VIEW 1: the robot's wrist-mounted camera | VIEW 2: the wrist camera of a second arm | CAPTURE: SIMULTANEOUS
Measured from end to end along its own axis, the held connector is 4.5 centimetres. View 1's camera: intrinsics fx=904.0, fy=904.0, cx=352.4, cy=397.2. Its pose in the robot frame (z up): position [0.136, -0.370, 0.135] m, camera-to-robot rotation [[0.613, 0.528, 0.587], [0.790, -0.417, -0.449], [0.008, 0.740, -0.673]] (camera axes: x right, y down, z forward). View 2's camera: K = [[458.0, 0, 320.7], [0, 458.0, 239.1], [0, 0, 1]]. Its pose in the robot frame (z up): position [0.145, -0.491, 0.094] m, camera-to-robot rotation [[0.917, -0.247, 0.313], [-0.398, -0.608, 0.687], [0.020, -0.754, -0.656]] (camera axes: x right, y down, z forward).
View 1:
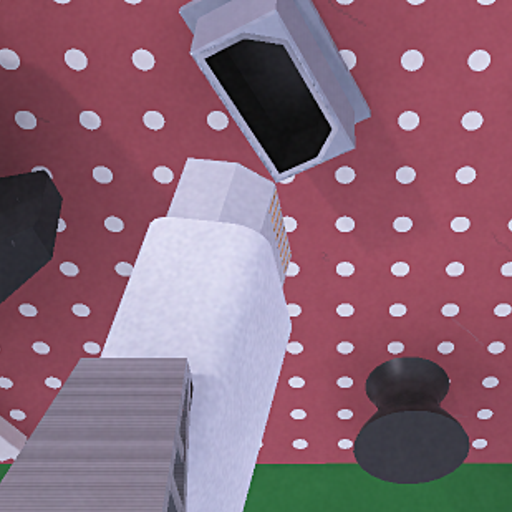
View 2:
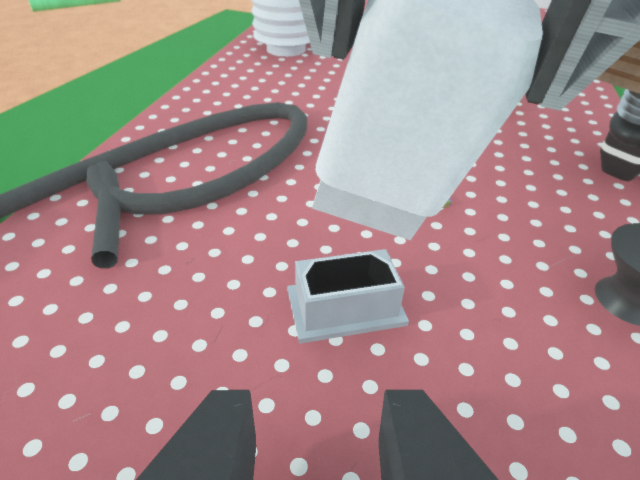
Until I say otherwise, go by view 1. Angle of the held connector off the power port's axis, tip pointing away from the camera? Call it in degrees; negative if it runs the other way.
-17

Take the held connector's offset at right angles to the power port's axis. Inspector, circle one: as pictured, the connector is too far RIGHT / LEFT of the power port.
Left

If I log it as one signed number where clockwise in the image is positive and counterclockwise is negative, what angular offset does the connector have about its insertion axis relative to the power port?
23°

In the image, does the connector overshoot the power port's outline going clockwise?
Yes.

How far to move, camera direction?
3 mm toward the camera.

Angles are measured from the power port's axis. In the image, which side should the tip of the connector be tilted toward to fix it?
Left

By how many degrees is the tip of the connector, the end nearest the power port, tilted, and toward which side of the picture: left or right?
9° to the right

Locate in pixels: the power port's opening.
[275, 104]

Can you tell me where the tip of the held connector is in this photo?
[245, 215]

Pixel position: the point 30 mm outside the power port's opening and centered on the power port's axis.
[263, 228]

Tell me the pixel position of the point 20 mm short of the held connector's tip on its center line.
[205, 343]

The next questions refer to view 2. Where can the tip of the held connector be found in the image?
[365, 205]

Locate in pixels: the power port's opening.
[348, 273]

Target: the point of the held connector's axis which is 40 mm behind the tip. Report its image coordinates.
[451, 30]

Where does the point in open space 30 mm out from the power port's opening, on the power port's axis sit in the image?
[357, 169]

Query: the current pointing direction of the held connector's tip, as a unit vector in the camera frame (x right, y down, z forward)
[-0.22, 0.54, 0.81]

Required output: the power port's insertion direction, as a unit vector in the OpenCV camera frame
[-0.02, 0.75, 0.66]

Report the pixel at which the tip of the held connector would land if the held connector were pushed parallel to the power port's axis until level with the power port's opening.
[357, 283]

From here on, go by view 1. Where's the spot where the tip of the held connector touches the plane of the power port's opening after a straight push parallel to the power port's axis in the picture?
[256, 120]
